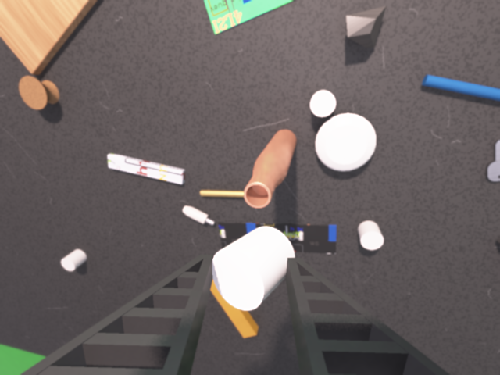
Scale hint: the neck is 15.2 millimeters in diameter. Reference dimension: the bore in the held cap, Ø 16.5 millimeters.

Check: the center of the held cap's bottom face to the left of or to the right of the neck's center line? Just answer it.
Right
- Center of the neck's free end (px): x=257, y=195
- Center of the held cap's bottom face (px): x=270, y=252
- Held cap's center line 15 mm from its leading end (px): x=248, y=269
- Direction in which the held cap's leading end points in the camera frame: [0.55, -0.21, 0.81]
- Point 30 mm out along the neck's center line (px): x=243, y=222
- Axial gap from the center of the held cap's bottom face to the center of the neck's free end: 43 mm
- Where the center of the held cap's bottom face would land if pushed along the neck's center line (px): x=283, y=204
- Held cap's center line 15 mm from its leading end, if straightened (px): x=263, y=278
